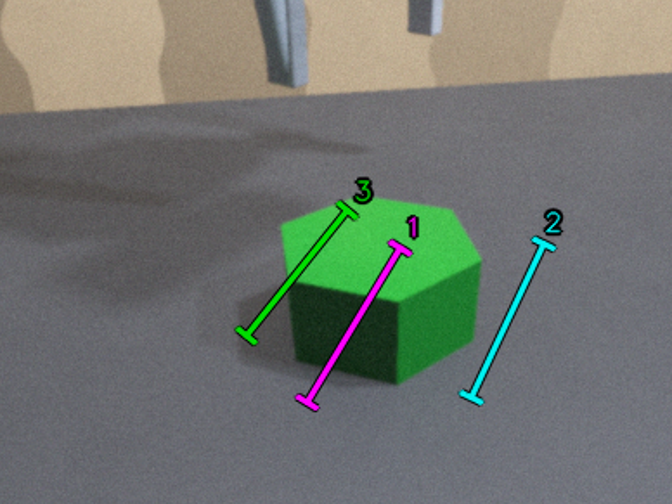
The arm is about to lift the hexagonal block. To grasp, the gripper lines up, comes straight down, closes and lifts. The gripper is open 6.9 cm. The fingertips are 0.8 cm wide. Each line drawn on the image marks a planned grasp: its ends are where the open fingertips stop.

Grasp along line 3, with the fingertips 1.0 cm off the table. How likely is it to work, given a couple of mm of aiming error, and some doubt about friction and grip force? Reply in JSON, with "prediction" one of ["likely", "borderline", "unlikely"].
{"prediction": "unlikely"}
